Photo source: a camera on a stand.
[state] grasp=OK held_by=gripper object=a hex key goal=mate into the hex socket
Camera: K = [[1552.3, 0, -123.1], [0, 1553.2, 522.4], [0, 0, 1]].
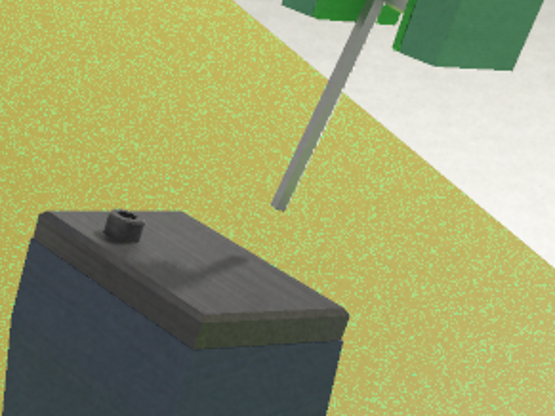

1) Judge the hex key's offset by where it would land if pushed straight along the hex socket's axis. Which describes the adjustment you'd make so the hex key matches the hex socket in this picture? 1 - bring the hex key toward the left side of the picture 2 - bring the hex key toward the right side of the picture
1
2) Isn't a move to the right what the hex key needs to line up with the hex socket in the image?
No
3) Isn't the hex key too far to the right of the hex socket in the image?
Yes
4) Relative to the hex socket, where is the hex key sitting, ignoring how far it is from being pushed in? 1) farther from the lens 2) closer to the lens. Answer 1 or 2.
1
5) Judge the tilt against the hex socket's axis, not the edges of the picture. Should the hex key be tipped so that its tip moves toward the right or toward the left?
Its tip should move toward the right.
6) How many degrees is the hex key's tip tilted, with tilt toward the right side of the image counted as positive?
-7°
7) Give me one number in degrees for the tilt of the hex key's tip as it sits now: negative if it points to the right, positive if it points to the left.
+7°
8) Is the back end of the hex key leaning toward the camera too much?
Yes
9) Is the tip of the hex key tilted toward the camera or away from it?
away
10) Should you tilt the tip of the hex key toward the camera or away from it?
toward
